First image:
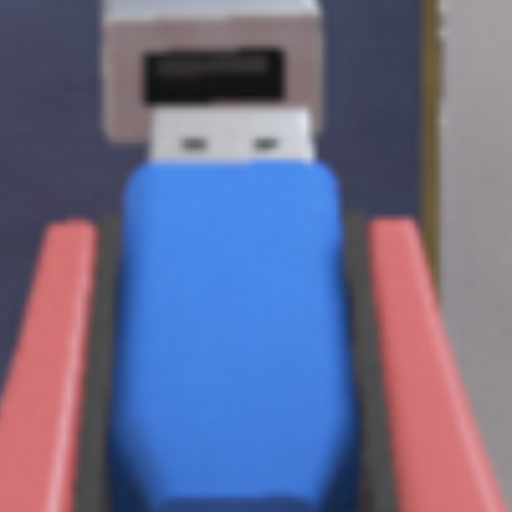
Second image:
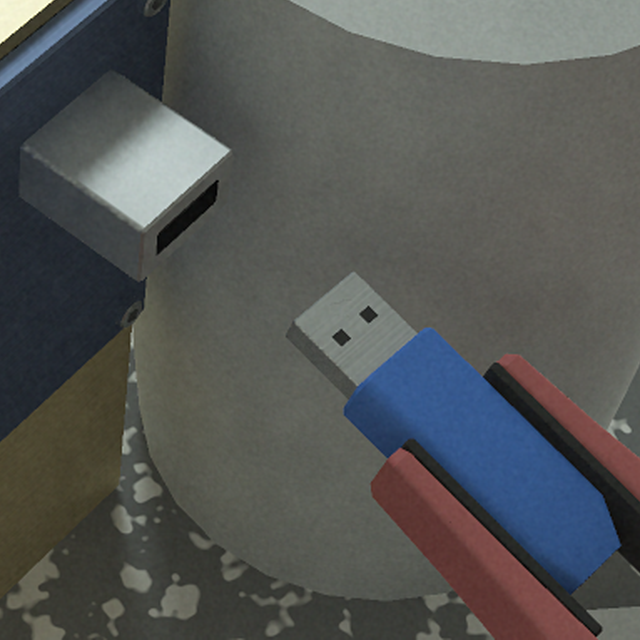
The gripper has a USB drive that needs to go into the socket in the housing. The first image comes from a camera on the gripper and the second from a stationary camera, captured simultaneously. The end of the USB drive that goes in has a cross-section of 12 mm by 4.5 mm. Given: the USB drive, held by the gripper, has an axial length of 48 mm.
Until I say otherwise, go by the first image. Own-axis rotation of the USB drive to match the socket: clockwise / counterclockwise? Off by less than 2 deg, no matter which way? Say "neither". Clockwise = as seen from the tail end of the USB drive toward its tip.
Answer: neither

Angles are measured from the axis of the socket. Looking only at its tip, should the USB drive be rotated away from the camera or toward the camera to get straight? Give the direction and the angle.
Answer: Away from the camera, 12°

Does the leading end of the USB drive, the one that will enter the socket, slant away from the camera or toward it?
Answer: toward

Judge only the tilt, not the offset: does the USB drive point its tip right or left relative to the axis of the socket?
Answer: right

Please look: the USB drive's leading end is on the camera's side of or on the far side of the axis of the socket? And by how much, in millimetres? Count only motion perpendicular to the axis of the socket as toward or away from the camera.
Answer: camera's side, 1 mm

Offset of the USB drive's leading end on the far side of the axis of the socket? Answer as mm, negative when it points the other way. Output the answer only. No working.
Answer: -1

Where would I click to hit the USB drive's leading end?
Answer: (230, 133)

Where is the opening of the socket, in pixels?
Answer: (213, 77)

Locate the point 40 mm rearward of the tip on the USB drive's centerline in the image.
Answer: (234, 449)

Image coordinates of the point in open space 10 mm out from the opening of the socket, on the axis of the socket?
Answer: (221, 107)

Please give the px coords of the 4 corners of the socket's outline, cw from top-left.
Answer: (140, 50), (285, 45), (286, 103), (142, 108)

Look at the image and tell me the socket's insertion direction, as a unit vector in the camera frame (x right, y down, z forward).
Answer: [-0.08, -0.20, 0.98]

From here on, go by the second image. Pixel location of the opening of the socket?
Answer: (187, 217)

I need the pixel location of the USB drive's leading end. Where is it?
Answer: (319, 302)

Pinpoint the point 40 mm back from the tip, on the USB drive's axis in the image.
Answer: (543, 525)

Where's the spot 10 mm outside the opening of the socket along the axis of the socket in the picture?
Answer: (245, 257)

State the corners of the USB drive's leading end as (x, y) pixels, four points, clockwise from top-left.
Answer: (292, 320), (354, 269), (345, 285), (283, 336)

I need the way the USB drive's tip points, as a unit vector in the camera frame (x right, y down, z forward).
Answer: [-0.68, -0.69, 0.27]

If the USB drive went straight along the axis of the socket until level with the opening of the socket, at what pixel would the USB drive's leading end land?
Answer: (187, 211)

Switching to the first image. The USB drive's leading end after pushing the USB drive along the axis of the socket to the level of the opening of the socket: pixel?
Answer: (213, 62)

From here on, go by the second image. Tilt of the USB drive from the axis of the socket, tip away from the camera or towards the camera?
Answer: towards

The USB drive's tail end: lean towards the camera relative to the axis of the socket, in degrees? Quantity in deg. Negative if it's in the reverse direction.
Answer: -9
